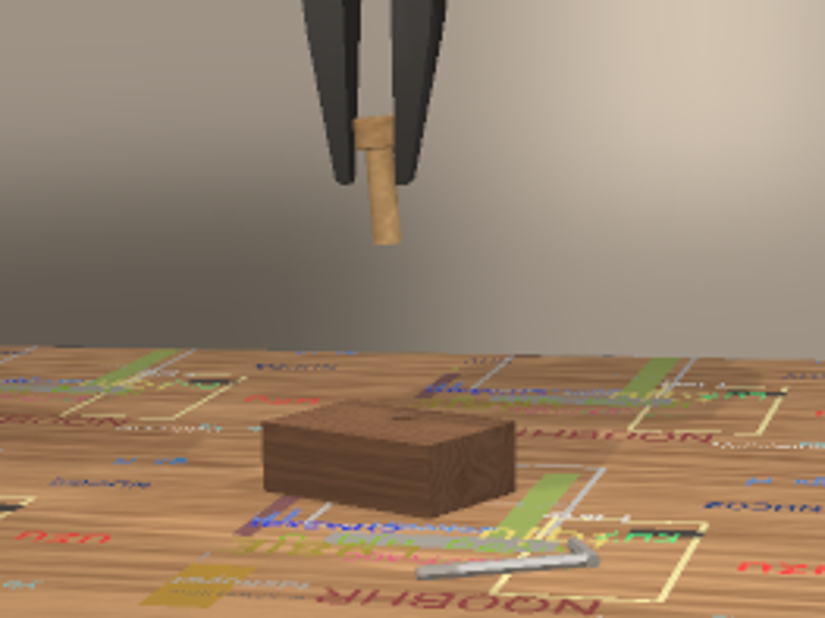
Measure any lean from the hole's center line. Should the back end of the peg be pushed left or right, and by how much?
Right, 4°

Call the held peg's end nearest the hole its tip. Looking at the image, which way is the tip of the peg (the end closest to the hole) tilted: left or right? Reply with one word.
right

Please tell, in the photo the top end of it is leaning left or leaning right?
left

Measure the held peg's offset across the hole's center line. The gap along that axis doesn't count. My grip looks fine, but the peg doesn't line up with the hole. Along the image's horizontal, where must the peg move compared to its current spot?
To the right of it.
